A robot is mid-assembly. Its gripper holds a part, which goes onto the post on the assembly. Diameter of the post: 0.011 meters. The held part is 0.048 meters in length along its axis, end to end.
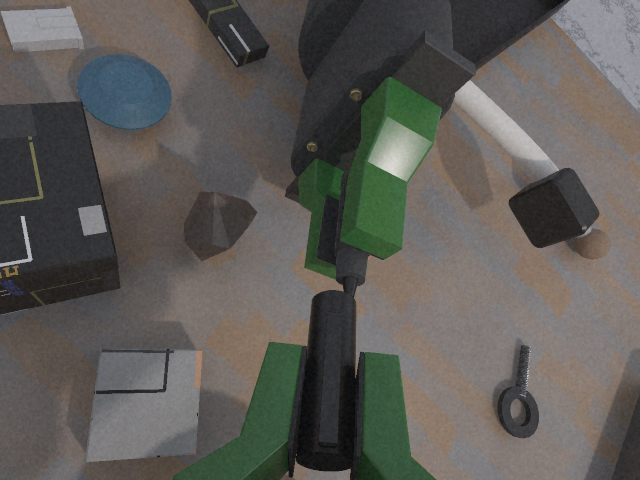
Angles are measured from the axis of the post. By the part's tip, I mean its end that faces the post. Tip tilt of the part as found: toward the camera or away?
As found, the tip is tilted 9° away from the camera.

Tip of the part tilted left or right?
Left

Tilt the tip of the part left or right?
Right

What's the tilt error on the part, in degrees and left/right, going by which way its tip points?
2° left

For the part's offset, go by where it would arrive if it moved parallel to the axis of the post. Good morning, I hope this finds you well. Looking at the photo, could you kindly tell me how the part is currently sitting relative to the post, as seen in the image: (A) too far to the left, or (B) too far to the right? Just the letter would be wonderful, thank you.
A

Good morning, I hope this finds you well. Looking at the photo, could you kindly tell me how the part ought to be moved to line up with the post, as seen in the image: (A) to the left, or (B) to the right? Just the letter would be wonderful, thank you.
B
